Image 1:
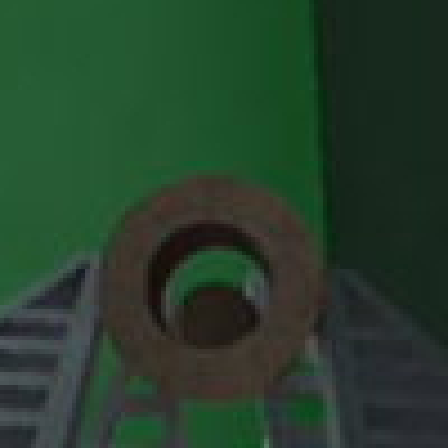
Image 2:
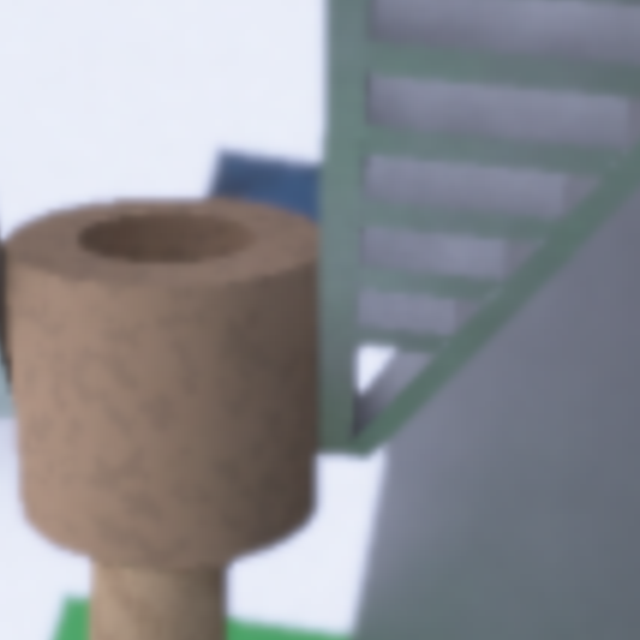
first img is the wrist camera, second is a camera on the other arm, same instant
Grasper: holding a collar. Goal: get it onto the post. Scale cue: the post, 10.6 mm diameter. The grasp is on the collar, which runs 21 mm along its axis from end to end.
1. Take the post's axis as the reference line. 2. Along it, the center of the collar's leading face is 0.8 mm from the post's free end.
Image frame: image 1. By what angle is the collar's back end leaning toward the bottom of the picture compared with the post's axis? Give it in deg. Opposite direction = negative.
-1
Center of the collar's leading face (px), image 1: x=217, y=303
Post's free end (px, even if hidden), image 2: x=162, y=525
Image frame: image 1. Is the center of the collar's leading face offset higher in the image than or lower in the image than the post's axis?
Higher
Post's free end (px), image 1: x=215, y=325
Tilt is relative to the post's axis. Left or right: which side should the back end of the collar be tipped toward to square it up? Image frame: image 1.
Right
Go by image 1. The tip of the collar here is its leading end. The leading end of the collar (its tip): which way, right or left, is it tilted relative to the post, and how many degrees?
Right, 3°
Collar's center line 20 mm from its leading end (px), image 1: x=208, y=285
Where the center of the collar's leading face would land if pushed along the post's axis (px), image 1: x=217, y=303
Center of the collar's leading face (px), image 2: x=170, y=501
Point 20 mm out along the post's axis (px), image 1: x=217, y=312
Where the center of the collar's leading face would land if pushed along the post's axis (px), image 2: x=170, y=510
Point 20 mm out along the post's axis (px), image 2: x=173, y=268
